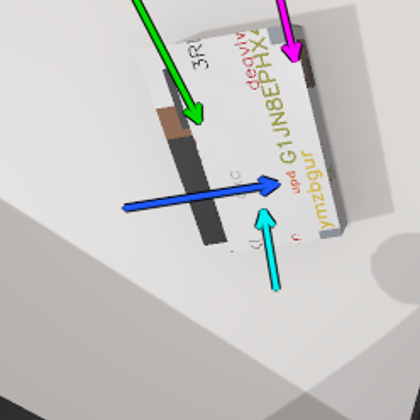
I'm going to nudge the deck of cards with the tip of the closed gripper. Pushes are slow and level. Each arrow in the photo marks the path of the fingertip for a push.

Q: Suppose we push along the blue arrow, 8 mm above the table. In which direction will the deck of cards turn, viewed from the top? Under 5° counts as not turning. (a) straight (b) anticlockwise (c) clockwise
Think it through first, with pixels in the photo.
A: The push goes from [125, 208] to [275, 184].
In the photo, it goes mostly right.
The center of mass is at [252, 146].
The push's line passes below the center of mass.
Pushing right, below the center of mass, turns it counterclockwise.
Answer: b
